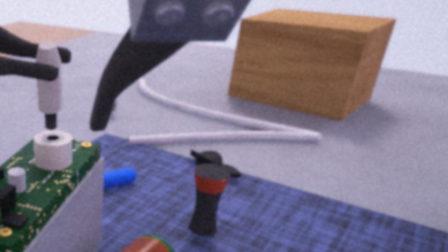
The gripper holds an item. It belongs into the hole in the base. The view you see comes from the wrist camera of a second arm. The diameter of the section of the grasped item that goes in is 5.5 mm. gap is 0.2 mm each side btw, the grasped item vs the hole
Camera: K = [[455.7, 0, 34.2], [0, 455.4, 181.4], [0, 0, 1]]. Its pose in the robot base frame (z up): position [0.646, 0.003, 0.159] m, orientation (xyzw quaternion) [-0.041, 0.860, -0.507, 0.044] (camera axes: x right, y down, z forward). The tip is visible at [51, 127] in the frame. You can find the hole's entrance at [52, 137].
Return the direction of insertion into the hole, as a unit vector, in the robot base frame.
[0.00, 0.00, -1.00]
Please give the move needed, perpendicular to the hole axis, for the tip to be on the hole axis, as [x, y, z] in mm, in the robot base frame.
[-0.8, 1.2, 0.0]
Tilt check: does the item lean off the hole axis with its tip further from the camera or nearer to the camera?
Further
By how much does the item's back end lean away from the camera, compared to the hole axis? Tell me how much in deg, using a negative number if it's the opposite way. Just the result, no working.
-14
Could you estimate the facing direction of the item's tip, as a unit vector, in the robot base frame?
[0.00, -0.24, -0.97]
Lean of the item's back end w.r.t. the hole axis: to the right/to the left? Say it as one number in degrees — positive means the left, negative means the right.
1
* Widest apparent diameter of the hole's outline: 13 px
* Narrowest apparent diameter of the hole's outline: 5 px
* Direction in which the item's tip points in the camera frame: [0.06, 0.73, 0.68]
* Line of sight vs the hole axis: 67°
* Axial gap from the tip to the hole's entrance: 4.4 mm
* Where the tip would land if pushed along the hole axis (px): [51, 136]
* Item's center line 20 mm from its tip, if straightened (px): [50, 84]
